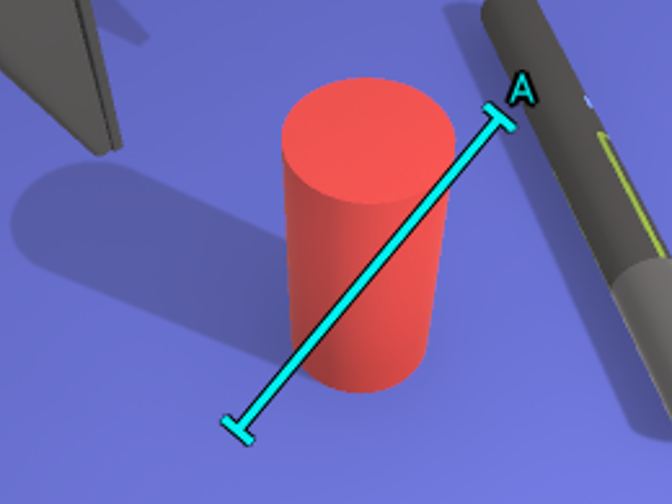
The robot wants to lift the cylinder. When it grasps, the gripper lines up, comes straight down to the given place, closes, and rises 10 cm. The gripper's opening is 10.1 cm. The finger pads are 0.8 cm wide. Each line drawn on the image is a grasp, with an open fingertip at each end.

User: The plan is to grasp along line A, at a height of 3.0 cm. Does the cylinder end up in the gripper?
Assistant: Yes.
